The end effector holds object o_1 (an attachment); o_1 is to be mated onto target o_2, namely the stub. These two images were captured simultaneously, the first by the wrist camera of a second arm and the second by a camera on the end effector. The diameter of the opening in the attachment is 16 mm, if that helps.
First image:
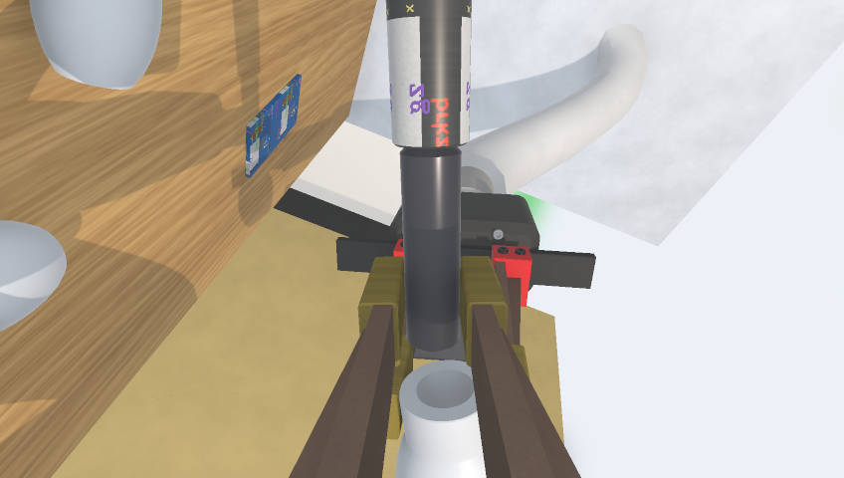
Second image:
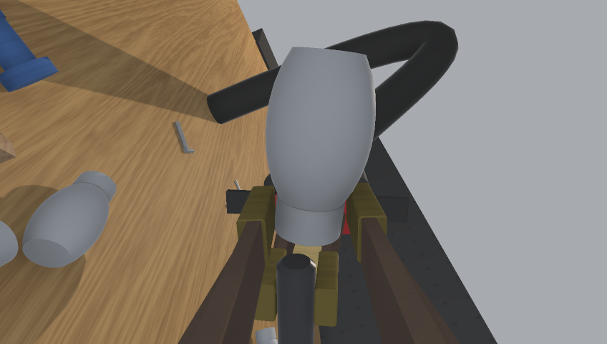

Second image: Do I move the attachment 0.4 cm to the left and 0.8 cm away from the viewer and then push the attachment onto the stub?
No. That move goes the wrong way. Tilt the attachment's rear end 6° to the left, pivoting on its leading end. Move the attachment 0.4 cm to the left and 0.8 cm toward the viewer. Then push it straight on.
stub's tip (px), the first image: (432, 342)
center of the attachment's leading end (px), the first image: (445, 387)
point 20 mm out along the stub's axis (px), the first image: (433, 398)
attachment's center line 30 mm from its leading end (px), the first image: (455, 469)
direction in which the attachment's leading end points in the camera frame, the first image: [-0.12, -0.93, -0.36]
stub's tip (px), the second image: (296, 261)
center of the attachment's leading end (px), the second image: (307, 229)
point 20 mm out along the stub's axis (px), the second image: (296, 211)
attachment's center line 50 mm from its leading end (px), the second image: (323, 97)
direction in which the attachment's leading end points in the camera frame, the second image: [-0.10, 0.94, 0.32]
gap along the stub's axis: 0.9 cm
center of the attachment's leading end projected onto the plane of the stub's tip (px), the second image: (306, 249)
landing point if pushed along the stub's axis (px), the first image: (445, 360)
